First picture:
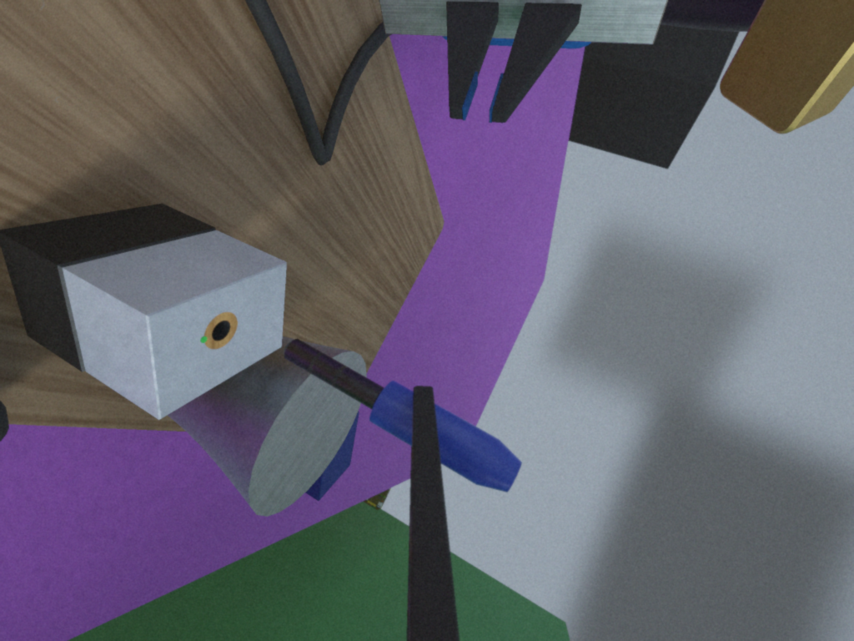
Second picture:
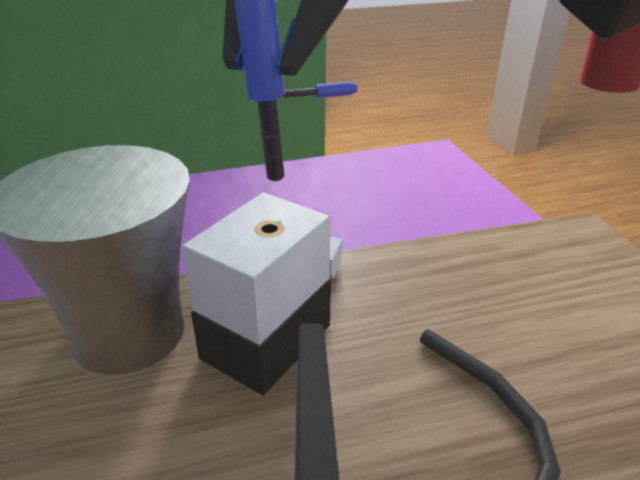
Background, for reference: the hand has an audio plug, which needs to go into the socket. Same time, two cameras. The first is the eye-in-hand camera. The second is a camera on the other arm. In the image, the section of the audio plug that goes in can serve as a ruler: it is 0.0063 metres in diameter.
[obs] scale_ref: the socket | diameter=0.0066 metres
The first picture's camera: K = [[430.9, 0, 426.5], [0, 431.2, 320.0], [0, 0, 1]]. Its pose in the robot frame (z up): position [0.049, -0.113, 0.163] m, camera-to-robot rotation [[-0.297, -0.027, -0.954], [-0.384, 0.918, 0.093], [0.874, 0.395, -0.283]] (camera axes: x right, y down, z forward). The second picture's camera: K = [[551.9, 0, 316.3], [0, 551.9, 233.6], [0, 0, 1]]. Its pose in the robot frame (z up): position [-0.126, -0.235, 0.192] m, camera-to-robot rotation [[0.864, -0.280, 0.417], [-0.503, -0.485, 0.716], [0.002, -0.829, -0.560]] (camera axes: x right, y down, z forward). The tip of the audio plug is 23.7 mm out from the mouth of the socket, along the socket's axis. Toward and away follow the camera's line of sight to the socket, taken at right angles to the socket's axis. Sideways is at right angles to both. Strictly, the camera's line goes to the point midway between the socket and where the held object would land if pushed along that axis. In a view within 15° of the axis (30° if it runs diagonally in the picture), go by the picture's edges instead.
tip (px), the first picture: [289, 347]
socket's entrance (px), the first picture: [221, 330]
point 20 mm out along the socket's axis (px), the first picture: [274, 359]
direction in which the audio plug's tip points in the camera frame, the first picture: [-0.87, -0.44, 0.23]
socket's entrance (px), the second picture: [269, 228]
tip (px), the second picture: [276, 178]
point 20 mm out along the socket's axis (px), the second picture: [266, 182]
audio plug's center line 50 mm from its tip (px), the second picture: [258, 29]
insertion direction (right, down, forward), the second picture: [0.00, 0.83, 0.56]
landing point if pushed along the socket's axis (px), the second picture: [278, 234]
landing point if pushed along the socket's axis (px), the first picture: [224, 313]

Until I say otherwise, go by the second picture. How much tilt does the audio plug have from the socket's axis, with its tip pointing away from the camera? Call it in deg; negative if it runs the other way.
-2

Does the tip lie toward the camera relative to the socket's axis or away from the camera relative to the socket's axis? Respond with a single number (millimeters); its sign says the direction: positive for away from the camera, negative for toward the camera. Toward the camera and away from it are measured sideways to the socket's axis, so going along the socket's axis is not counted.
-4.5

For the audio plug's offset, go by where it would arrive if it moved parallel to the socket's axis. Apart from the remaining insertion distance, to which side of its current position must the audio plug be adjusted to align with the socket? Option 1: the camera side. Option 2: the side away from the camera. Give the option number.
2

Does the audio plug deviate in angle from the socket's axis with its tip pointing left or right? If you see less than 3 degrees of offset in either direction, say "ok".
right

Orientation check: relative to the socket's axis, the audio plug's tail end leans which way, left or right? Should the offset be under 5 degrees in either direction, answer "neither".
neither

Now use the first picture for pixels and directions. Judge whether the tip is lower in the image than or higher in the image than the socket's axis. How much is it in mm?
higher, 4.8 mm

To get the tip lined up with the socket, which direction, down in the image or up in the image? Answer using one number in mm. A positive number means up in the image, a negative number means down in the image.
-4.8
